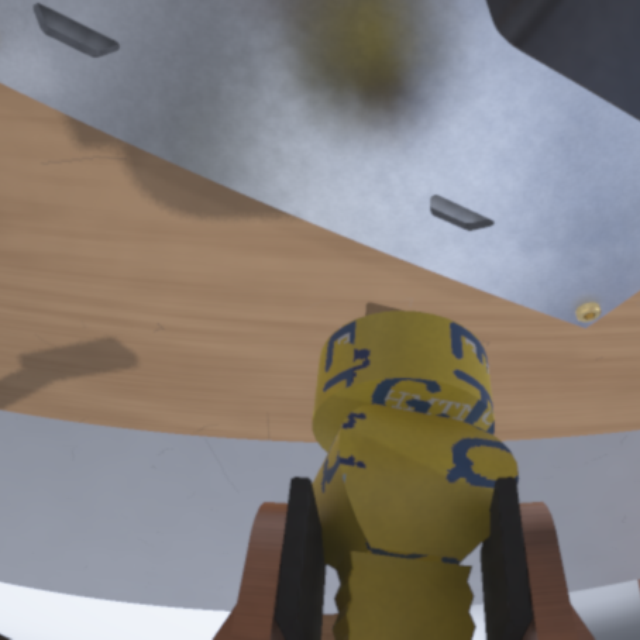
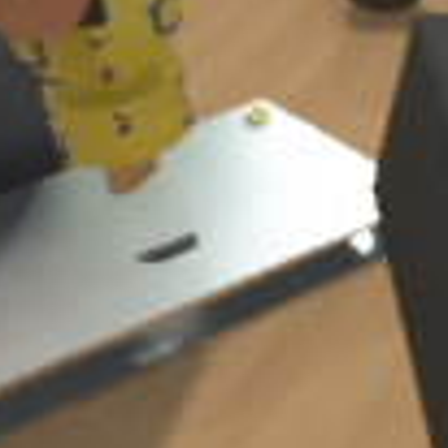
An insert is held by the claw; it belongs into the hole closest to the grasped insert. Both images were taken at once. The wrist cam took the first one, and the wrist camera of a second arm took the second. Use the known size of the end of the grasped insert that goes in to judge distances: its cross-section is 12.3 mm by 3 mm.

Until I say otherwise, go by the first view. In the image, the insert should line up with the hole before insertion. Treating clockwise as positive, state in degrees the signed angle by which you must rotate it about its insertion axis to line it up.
+17°

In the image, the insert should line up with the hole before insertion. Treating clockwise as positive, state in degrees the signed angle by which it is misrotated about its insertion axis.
-17°

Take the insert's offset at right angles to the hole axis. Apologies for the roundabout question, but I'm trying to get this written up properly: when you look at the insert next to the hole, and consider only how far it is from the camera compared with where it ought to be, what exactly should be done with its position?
Move it farther from the camera

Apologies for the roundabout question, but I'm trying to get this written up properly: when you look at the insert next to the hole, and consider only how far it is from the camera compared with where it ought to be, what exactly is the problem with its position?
It's too close to the camera

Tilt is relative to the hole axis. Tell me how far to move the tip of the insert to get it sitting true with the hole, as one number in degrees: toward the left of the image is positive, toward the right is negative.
3°

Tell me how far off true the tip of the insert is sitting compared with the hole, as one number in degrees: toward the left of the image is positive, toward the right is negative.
-3°

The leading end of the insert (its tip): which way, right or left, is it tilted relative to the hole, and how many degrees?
Right, 3°

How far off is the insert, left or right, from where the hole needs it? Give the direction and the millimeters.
10.4 mm left

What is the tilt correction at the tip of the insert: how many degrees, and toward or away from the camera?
11° toward the camera
